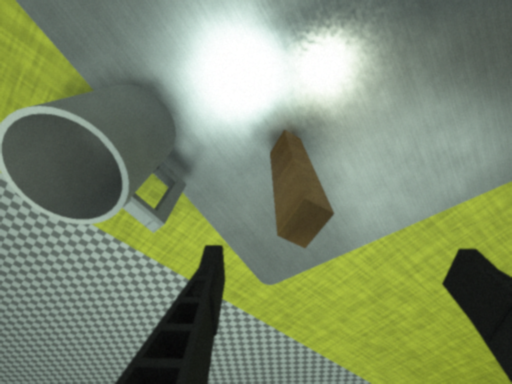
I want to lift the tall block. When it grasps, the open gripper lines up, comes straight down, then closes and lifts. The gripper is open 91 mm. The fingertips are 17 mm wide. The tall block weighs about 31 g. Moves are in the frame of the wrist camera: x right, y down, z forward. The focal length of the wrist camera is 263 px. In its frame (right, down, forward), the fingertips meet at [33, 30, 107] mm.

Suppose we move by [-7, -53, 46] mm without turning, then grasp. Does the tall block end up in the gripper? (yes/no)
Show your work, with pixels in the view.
Open fingertips: [221, 151] and [377, 153]
Their height above the table: 81 mm
Way in: clear.
The fingers overlap it by 39 mm from their tips.
They meet a corner or a slope.
That's too steep for friction to hold.
Answer: no

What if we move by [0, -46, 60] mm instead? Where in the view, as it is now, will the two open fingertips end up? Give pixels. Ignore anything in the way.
[235, 166] and [379, 167]

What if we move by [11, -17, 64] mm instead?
[253, 211] and [393, 212]
